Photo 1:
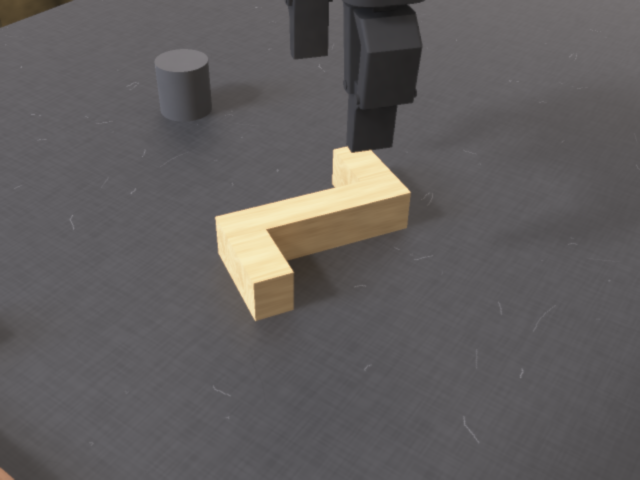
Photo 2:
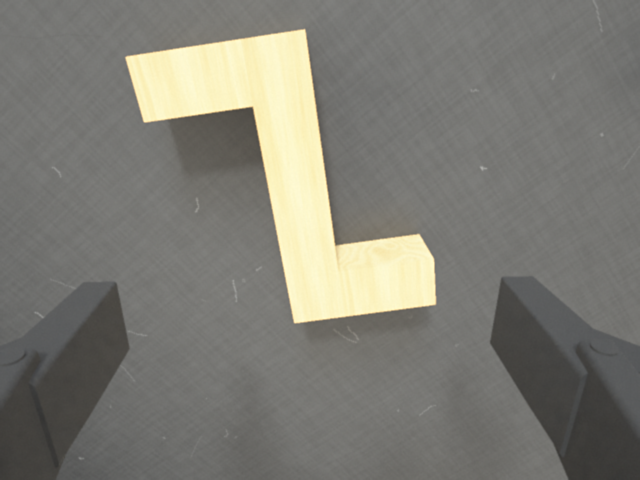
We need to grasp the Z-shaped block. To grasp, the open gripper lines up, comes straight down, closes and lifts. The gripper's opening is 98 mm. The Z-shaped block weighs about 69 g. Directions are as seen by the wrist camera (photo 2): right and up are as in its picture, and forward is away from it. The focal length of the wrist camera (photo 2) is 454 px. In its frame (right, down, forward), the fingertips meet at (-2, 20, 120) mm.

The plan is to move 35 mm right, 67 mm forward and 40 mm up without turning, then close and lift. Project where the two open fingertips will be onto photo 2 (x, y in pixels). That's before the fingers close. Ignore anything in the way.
(280, 191) and (517, 189)

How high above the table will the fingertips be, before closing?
16 mm

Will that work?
No

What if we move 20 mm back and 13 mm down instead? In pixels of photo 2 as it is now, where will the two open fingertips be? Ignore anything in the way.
(82, 391) and (530, 383)

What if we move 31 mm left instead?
(3, 317) and (376, 311)

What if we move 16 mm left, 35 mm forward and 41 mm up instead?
(122, 179) and (410, 177)

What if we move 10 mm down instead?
(123, 353) and (495, 347)
